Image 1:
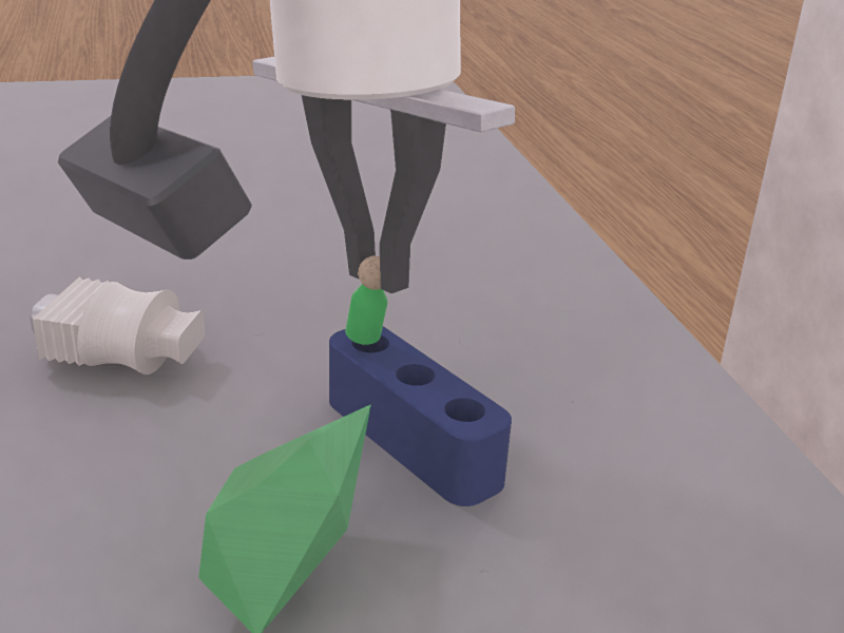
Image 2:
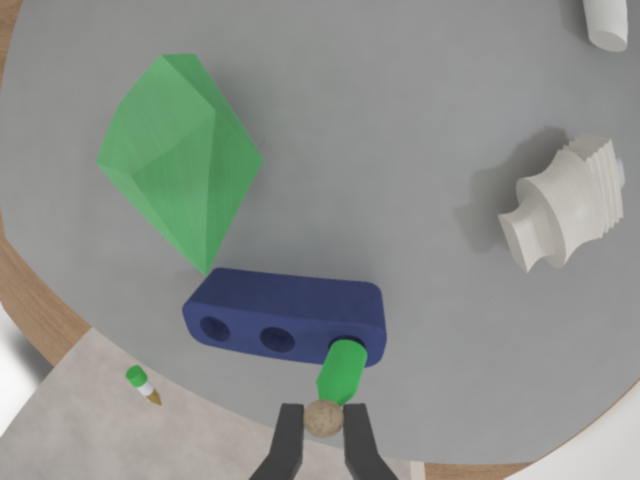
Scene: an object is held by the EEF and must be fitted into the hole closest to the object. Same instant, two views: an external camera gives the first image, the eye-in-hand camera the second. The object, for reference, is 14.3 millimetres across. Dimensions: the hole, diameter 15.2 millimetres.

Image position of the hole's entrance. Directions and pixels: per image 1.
(370, 342)
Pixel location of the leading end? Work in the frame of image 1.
(362, 333)
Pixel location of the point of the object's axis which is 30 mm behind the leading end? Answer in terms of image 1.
(374, 273)
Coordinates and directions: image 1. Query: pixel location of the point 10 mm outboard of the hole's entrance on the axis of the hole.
(371, 321)
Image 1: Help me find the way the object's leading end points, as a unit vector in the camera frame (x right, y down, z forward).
[-0.19, 0.76, 0.62]
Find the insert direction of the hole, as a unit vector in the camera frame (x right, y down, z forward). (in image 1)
[-0.05, 0.87, 0.50]
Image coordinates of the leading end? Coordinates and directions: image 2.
(349, 352)
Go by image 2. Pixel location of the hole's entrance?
(346, 348)
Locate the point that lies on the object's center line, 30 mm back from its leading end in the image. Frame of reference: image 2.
(324, 417)
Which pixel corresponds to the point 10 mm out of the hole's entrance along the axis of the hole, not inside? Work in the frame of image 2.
(345, 366)
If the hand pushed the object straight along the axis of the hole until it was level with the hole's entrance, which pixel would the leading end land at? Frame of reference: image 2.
(349, 342)
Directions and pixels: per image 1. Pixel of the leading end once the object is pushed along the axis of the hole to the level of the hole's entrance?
(362, 344)
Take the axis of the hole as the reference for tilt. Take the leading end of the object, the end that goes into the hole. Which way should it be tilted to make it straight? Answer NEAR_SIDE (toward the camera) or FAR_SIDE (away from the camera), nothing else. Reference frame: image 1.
NEAR_SIDE
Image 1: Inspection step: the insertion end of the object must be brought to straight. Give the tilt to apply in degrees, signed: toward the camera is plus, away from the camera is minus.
10°
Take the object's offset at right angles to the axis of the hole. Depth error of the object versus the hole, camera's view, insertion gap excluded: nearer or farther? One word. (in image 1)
nearer
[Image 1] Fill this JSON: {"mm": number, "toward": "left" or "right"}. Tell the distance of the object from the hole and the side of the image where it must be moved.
{"mm": 3.1, "toward": "right"}
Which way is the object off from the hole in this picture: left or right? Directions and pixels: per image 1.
left
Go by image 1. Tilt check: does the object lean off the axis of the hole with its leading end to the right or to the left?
Left
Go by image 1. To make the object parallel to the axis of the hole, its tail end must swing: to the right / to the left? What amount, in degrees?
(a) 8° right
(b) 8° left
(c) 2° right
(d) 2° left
b
